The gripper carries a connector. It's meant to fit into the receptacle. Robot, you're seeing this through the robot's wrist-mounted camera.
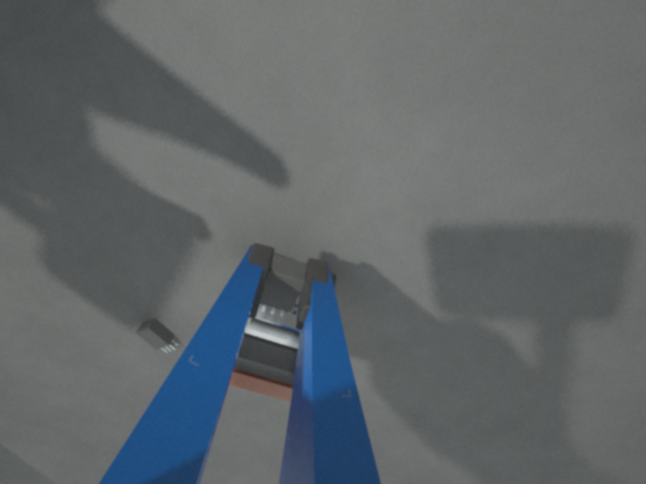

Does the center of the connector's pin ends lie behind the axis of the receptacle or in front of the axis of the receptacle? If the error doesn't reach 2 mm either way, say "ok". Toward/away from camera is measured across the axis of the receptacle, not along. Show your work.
Tip at (273, 308), receptacle at (286, 306)
Gap along the axis ≈ 1.7 mm
Pushed straight in, it lands at (272, 311)
Its miss has a component of 10.8 px toward the viewer
Scale that way ≈ 2.05 px/mm
Offset = 10.8 / 2.05 = 5.3 mm
=> in front
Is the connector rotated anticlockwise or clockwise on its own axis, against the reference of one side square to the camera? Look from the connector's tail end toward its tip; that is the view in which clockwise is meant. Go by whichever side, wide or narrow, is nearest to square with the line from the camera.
anticlockwise
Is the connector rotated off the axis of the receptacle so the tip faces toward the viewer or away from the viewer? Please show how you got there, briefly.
Tip at (273, 308)
20 mm back along its center line: (286, 274)
If it were straight, that would be at (289, 271)
The difference has a component of 4.3 px toward the viewer
At about 2.07 px/mm, that's 4.3 / 2.07 = 2.1 mm
Its tail end leans asin(2.1 / 20) = 6° that way, so its tip points away from the viewer
=> away
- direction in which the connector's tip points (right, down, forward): [-0.31, 0.69, 0.65]
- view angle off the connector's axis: 35°
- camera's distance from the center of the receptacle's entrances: 12.8 cm
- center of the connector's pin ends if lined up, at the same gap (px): (288, 303)
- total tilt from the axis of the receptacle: 6°
